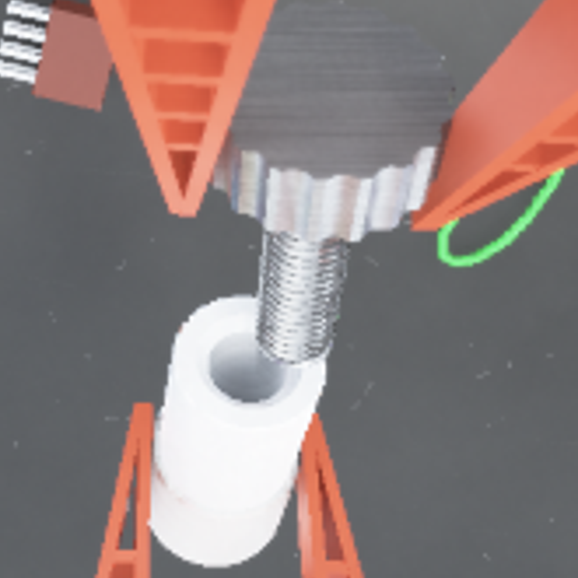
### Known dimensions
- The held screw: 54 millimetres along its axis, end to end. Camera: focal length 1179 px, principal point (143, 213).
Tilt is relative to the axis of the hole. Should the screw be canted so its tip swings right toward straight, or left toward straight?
Left
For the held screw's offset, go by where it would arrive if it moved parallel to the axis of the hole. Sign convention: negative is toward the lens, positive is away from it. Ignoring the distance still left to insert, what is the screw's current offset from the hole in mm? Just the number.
3.4
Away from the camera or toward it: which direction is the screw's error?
Away from the camera.
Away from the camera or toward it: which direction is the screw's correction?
Toward the camera.
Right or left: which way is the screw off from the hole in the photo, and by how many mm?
Right, 5.3 mm
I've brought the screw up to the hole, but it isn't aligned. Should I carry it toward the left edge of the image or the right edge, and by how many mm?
The left edge, 5.3 mm
